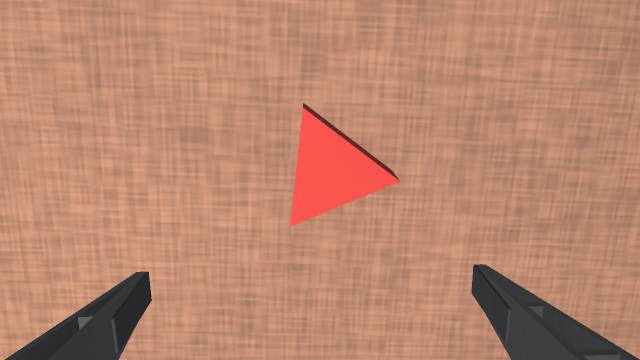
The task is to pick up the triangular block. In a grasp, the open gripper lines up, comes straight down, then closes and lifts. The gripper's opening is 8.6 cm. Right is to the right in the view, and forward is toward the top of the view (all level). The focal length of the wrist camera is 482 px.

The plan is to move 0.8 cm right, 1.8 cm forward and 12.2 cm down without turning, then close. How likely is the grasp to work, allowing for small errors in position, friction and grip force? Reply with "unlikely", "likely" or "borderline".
borderline

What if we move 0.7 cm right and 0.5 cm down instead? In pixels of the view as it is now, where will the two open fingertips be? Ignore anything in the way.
(182, 277) and (492, 270)

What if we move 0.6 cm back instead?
(152, 305) and (470, 298)

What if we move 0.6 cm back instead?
(152, 307) and (470, 299)

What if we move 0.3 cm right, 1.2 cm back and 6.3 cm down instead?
(211, 239) and (426, 235)
